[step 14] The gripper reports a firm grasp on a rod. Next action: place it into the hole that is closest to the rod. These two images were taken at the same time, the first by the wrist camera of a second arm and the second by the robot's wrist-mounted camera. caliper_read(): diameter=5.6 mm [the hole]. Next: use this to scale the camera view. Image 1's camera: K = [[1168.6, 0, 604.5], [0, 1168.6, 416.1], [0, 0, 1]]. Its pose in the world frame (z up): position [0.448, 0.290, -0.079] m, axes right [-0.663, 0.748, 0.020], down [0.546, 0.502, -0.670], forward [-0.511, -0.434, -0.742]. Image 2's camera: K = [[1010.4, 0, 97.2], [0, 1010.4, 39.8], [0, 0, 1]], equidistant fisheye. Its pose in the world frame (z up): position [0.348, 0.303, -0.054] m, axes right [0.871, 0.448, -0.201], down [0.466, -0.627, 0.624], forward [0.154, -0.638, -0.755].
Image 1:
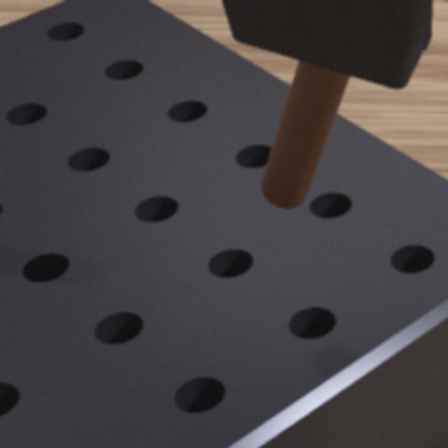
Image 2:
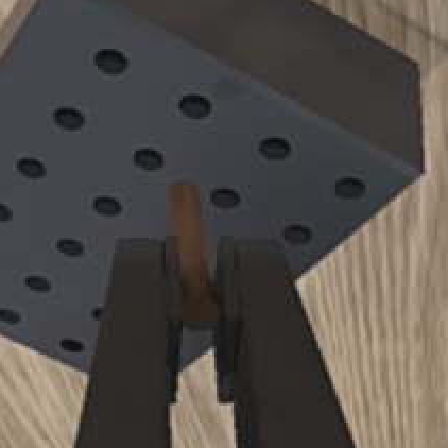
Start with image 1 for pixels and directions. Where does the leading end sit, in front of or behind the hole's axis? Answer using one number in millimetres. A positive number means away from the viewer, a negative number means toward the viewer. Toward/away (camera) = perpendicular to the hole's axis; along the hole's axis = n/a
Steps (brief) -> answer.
Image 1: leading end at [283, 189], hole at [312, 322]
Image 2: leading end at [183, 194], hole at [195, 106]
Let g be the gap along the axis, d the offset away from image 1's camera, and s the offset to the right in image 1
s ≈ 0.2 mm
In image 1 it looks 14.4 mm out along the axis: 0.74 g + 0.67 d = 14.4
In image 2 it looks 0.8 mm across the axis (right is positive): -0.8 d - 0.6 s = 0.8
Solving: g = 20.5 mm, d = -1.2 mm
=> -1.2
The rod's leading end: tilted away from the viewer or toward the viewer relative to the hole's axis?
away
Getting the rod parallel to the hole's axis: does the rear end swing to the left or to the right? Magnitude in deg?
17° left
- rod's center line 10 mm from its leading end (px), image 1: [302, 133]
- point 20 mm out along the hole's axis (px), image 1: [281, 186]
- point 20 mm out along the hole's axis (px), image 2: [177, 195]
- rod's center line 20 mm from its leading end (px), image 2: [190, 250]
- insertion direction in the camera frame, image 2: [0.20, -0.62, 0.75]
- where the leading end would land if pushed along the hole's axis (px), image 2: [200, 103]
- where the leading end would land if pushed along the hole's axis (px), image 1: [315, 328]
